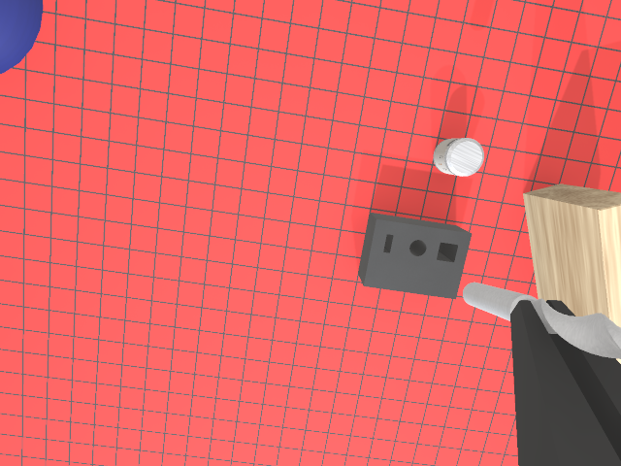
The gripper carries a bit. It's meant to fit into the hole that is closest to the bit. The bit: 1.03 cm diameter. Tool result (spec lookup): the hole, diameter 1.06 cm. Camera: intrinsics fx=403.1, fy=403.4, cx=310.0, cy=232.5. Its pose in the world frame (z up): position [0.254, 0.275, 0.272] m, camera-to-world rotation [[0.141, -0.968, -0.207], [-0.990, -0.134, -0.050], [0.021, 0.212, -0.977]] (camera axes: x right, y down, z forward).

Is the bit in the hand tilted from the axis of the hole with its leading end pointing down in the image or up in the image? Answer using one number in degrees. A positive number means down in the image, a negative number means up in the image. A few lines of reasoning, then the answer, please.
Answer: Leading end at (473, 293)
50 mm back along its center line: (536, 314)
If it were straight, that would be at (539, 350)
The difference has a component of 35.2 px up in the image
At about 2.98 px/mm, that's 35.2 / 2.98 = 11.8 mm
Its rear end leans asin(11.8 / 50) = 14° that way, so its leading end points down in the image
So: 14
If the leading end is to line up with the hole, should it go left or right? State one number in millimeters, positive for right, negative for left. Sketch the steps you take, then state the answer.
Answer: Leading end at (473, 293), hole at (418, 248)
Gap along the axis ≈ 80.3 mm
Pushed straight in, it lands at (420, 248)
Its miss has a component of 2.5 px right
Scale that way ≈ 1.58 px/mm
Offset = 2.5 / 1.58 = 1.6 mm
So: -1.6
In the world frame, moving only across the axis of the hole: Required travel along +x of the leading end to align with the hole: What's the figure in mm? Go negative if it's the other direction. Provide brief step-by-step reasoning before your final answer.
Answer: Move right ≈ -1.6 mm, along [0.14, -0.99, 0.00]
Move down in the image ≈ 0.1 mm, along [-0.99, -0.14, 0.00]
x: -1.6 × 0.14 + 0.1 × -0.99 = -0.3 mm
So: -0.3
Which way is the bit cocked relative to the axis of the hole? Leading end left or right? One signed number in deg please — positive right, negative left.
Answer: 2
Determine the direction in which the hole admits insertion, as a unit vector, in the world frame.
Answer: [0.00, 0.00, -1.00]
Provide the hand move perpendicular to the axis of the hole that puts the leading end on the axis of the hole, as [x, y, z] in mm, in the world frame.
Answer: [-0.3, 1.6, 0.0]
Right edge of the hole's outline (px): (426, 248)
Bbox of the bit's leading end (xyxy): [464, 284, 483, 303]
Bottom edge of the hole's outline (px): (417, 256)
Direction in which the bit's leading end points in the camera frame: [0.01, 0.02, 1.00]
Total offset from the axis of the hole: 1.6 mm
